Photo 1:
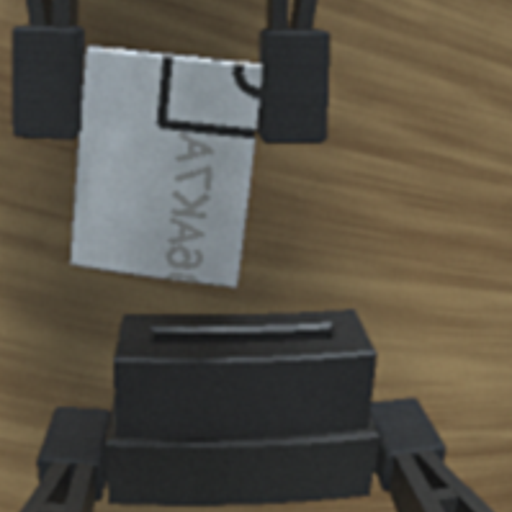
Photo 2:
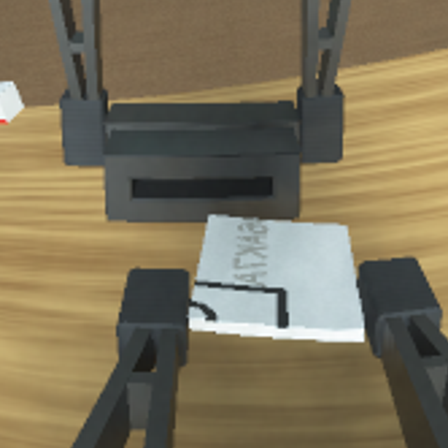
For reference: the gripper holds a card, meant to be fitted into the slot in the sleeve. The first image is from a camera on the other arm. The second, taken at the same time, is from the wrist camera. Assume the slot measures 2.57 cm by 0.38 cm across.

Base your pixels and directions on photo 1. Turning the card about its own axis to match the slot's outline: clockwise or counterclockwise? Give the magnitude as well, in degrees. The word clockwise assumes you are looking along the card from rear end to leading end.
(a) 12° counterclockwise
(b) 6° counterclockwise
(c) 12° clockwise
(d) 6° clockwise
b

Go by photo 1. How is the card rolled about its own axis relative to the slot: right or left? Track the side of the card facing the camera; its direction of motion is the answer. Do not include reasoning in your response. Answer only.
left

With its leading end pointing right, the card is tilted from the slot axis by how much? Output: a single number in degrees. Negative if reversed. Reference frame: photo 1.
-5

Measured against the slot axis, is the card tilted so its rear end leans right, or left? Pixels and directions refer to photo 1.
right

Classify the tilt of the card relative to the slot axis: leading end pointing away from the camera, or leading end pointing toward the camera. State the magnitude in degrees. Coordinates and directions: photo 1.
toward, 1°

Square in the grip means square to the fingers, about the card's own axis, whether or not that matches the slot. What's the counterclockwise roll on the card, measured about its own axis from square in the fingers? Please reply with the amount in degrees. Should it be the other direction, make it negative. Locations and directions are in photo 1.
-6

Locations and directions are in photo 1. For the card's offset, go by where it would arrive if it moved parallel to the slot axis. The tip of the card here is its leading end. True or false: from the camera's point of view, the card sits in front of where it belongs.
False

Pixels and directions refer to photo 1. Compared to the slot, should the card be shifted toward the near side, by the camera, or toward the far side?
Toward the near side, 3.5 mm.

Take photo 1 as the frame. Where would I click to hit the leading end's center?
x=153, y=274

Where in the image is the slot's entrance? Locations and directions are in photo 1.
x=243, y=334

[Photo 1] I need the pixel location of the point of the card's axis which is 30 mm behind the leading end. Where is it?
x=173, y=71

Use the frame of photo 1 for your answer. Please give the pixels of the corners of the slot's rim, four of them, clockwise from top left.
x=154, y=328, x=329, y=324, x=334, y=336, x=153, y=341

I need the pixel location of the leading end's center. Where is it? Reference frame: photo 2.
x=277, y=225

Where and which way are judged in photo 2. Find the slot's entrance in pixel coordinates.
x=202, y=190

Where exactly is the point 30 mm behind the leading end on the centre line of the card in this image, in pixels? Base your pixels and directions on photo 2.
x=275, y=324

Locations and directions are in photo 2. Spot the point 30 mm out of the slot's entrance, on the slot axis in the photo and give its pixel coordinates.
x=201, y=273

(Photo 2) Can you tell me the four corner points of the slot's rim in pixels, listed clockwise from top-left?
x=131, y=180, x=273, y=179, x=272, y=197, x=132, y=199

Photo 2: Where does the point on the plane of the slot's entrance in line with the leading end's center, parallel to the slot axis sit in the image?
x=273, y=205

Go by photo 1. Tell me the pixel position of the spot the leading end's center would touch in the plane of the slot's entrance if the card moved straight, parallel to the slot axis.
x=154, y=323
